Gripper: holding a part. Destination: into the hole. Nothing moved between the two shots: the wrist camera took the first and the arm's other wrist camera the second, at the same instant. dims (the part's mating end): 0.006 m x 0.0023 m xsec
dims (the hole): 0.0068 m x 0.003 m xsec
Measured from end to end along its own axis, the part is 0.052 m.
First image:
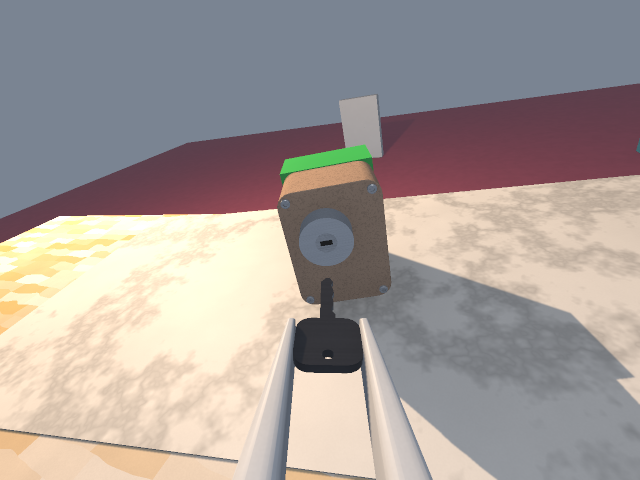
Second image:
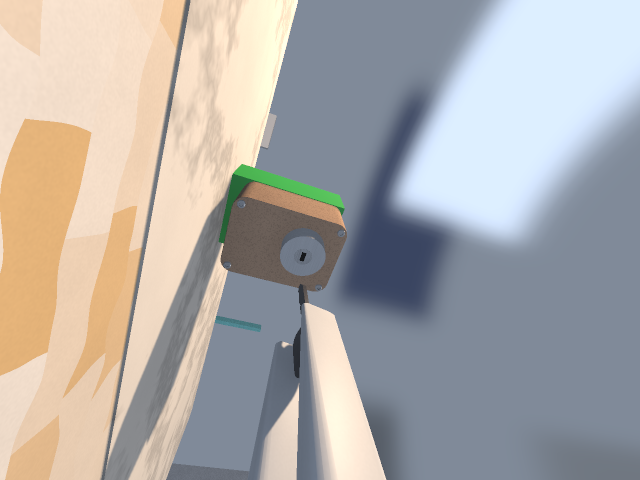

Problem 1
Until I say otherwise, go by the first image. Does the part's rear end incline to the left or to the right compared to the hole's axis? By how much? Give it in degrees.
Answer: Left, 1°
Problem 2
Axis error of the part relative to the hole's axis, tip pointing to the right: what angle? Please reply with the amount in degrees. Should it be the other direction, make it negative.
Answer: 1
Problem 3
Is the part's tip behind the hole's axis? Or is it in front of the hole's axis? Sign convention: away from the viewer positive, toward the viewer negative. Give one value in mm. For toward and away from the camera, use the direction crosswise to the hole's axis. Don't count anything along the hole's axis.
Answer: 1.0
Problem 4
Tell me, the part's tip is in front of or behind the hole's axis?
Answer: Behind
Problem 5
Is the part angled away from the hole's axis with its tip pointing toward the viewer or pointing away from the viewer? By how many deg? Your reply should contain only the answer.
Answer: Away, 5°
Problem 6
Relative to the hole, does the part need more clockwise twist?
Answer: No.
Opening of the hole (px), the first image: [326, 243]
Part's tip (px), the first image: [327, 280]
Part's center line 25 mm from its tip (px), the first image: [327, 314]
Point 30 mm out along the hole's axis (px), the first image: [327, 275]
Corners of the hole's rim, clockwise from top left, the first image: [319, 241], [332, 239], [333, 244], [320, 246]
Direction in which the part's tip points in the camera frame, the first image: [0.02, -0.41, 0.91]
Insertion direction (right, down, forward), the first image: [0.00, -0.49, 0.87]
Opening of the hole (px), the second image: [302, 256]
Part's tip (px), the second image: [301, 285]
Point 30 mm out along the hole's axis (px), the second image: [303, 283]
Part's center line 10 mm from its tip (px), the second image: [302, 297]
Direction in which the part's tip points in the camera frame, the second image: [-0.14, -0.47, 0.87]
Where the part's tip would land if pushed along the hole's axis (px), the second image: [301, 256]
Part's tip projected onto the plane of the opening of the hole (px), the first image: [326, 244]
